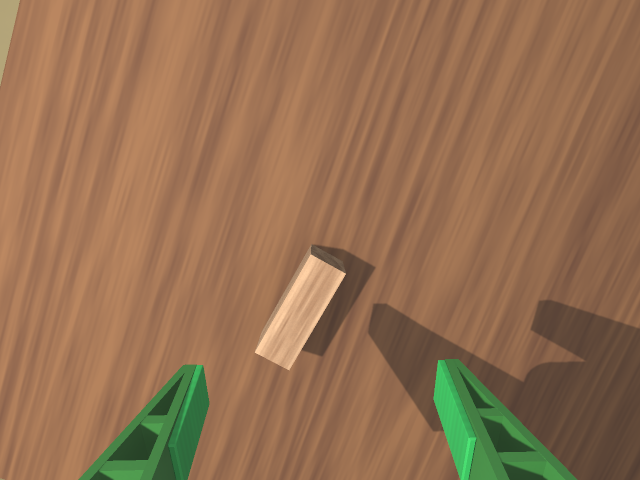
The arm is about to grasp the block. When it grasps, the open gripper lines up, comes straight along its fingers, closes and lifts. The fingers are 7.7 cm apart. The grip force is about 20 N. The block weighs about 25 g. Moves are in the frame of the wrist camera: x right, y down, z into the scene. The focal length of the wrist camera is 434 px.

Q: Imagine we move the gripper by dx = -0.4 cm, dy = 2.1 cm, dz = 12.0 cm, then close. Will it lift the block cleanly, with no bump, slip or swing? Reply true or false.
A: false

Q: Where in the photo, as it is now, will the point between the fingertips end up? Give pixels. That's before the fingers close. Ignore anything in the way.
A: [313, 352]

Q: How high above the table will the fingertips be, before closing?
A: 0.4 cm

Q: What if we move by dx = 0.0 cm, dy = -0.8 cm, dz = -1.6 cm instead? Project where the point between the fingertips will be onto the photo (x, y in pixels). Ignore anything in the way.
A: [321, 372]

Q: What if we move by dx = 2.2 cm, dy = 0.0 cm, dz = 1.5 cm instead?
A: [380, 368]

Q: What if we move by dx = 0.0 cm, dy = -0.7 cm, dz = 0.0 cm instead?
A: [321, 361]
